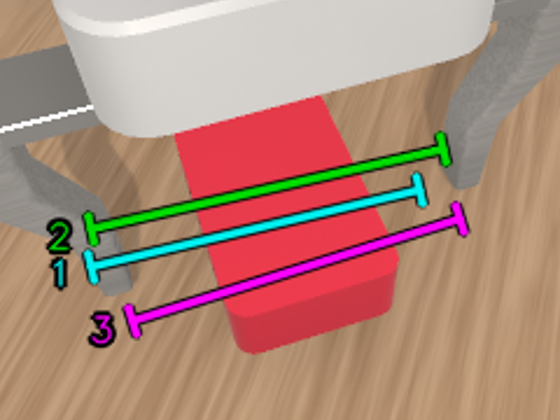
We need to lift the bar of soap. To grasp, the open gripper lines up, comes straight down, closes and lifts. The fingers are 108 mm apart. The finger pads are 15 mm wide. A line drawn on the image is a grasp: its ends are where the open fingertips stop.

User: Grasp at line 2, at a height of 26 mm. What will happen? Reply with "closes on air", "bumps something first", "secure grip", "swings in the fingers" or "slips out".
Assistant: closes on air
